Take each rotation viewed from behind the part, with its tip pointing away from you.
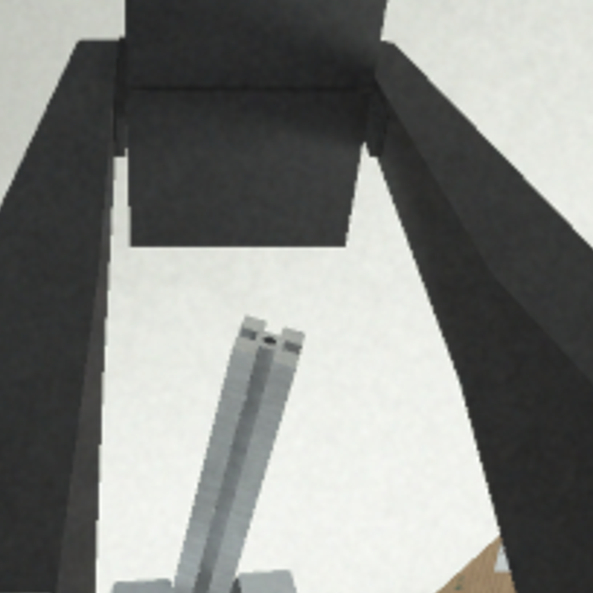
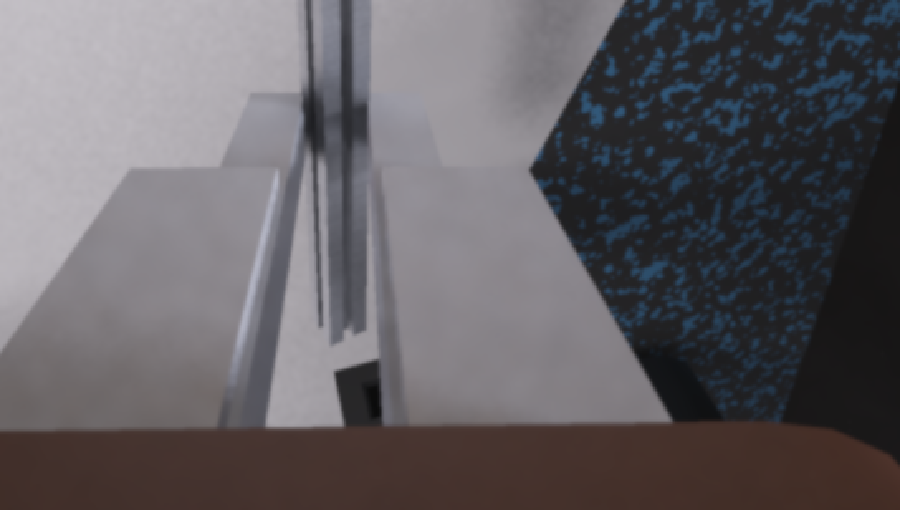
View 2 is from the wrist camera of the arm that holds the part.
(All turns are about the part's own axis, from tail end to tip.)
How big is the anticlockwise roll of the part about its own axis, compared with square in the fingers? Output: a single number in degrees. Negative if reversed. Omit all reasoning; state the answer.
29

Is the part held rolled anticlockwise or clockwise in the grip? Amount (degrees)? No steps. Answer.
29° anticlockwise
